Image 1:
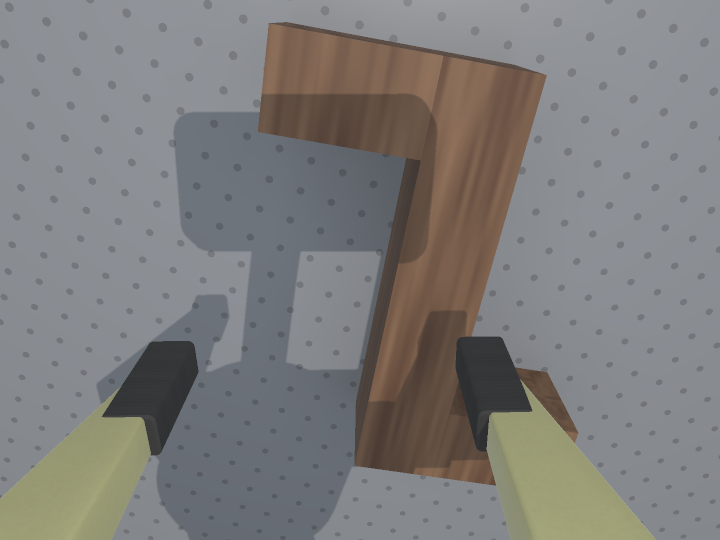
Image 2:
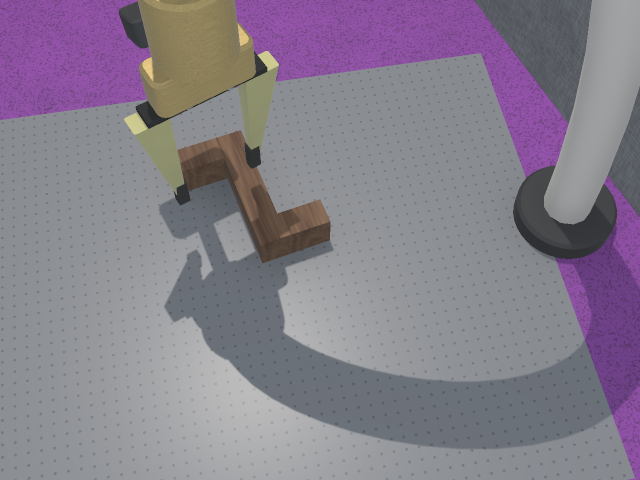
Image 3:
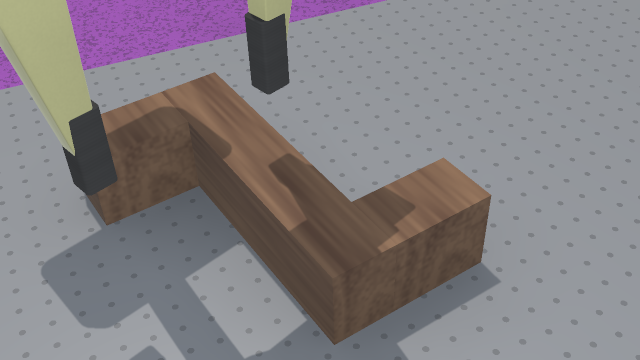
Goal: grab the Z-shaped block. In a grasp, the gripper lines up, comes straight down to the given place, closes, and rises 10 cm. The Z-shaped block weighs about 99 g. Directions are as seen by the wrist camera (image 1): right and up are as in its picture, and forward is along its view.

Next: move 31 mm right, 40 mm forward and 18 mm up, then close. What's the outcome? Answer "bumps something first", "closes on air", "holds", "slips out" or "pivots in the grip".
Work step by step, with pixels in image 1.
Open fingertips: [340, 277] and [539, 274]
Their height above the table: 18 mm
Way in: clear.
The fingers overlap it by 15 mm from their tips.
Width at the pads: 25 mm
Once gripped, the pads press on it about 10° from head-on.
Weight: about 99 g
Center of mass: [430, 274], 0 mm horizontally from the middle of where it's gripped
The pads can hold that.
Answer: holds
